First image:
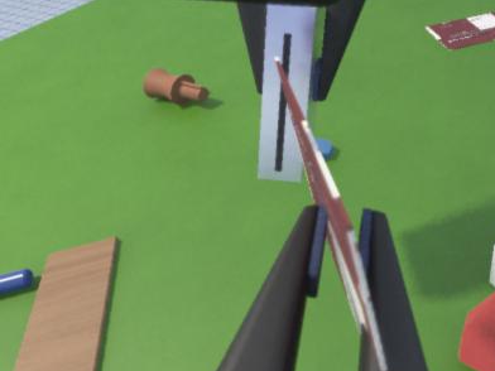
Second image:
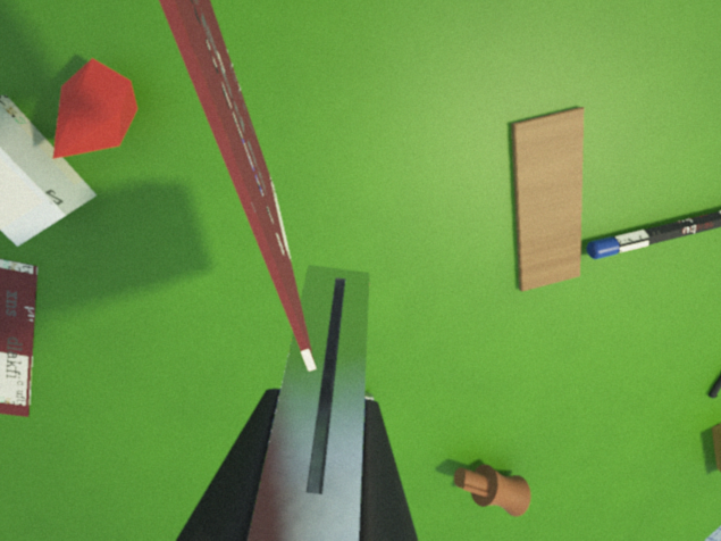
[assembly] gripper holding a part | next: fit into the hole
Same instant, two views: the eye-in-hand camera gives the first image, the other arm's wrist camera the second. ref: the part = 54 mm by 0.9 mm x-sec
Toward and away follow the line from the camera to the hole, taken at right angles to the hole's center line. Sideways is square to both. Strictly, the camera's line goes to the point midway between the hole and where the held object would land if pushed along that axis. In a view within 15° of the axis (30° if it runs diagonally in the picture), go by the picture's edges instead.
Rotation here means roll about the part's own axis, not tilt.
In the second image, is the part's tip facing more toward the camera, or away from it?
Away
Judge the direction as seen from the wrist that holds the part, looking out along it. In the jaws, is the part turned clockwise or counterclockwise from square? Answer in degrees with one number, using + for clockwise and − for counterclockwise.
-17.4
